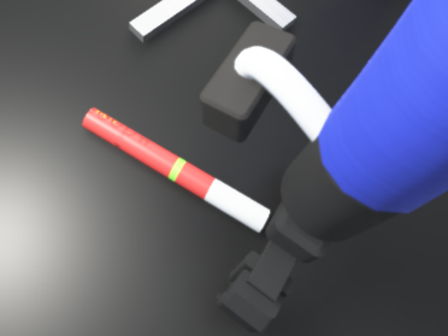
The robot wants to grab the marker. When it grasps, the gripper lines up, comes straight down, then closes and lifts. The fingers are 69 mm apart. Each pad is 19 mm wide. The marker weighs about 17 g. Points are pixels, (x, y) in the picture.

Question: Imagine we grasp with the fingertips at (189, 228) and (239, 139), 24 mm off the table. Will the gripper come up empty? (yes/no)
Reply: yes
